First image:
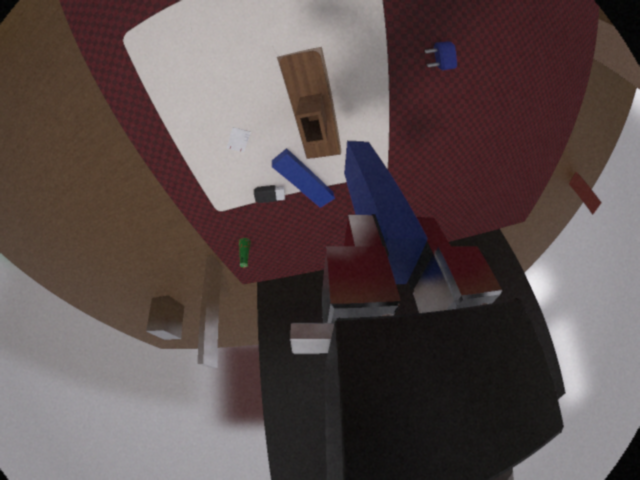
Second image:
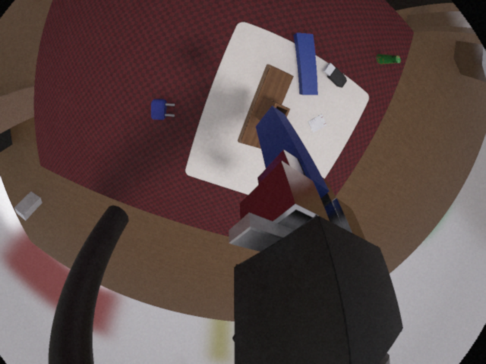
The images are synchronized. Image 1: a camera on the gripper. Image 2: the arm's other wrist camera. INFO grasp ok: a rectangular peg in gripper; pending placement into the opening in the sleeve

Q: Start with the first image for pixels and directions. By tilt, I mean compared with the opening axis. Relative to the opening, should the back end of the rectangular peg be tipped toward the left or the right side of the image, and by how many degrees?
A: Toward the left side, 4 degrees
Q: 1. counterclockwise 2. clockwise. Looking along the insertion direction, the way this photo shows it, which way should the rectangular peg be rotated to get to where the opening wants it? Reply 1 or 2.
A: 1
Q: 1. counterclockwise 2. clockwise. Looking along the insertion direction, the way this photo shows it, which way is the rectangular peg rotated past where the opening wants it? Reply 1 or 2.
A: 2
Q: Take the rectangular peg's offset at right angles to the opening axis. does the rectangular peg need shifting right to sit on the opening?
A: no
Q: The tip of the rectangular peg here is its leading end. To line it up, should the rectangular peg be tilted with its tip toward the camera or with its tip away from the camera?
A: Tilt it 11° with its tip toward the camera.
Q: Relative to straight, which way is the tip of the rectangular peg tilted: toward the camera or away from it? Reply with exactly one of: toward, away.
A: away
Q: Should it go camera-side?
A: No.
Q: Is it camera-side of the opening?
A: Yes.
